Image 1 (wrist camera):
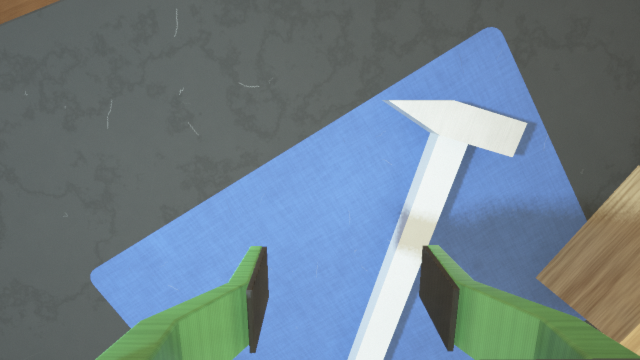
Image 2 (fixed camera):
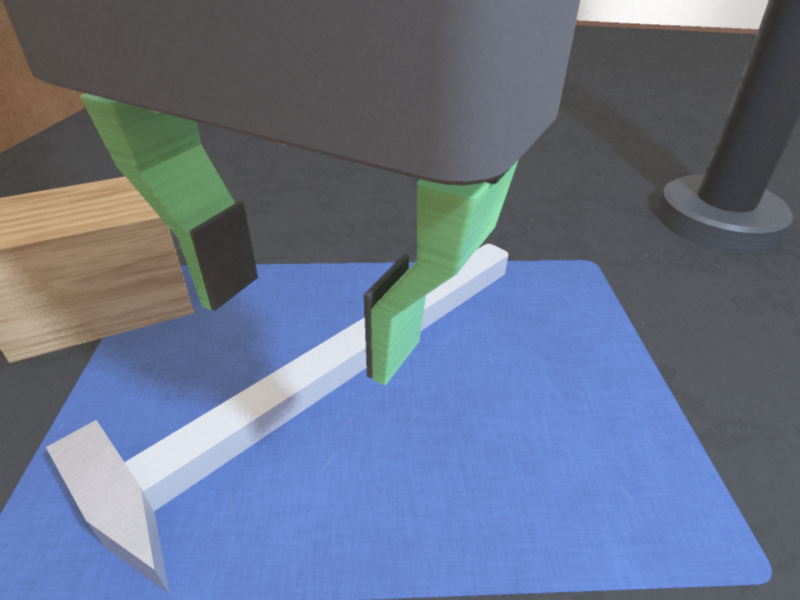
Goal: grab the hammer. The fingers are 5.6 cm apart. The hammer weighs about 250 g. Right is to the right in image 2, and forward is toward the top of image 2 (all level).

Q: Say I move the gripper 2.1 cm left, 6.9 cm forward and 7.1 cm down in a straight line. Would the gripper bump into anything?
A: No
